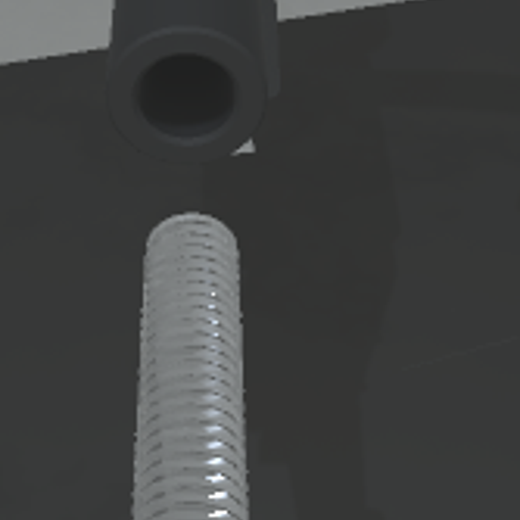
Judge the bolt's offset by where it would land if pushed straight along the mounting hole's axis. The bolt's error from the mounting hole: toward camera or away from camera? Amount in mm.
Away from camera, 4.5 mm.
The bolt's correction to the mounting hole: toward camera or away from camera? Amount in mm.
Toward camera, 4.5 mm.
